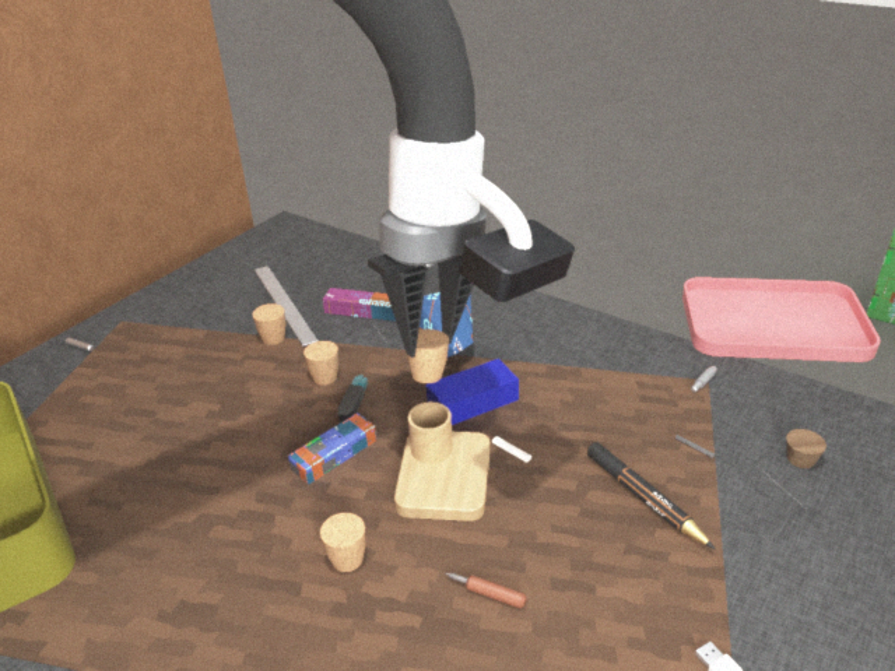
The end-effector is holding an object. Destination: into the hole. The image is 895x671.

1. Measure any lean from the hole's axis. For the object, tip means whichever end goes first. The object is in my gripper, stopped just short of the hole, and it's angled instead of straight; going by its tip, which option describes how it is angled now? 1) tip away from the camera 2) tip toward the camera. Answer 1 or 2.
2
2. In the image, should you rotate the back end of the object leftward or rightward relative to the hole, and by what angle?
Leftward, 4.8°
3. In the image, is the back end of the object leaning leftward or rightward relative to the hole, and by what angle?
Rightward, 4.8°
